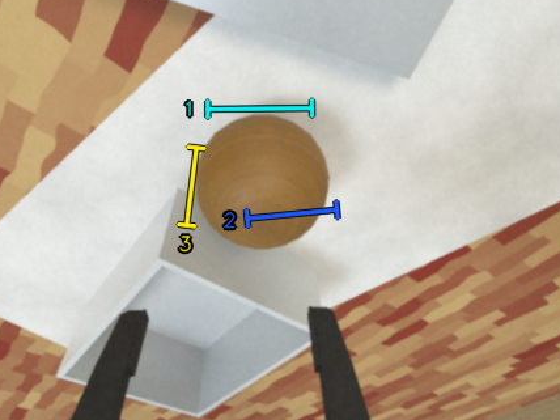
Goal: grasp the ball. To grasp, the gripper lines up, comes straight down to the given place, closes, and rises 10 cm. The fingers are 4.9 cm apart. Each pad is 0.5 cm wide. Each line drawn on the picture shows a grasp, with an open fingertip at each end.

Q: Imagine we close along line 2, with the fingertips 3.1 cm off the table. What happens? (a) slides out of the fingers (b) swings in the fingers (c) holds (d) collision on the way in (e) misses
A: d
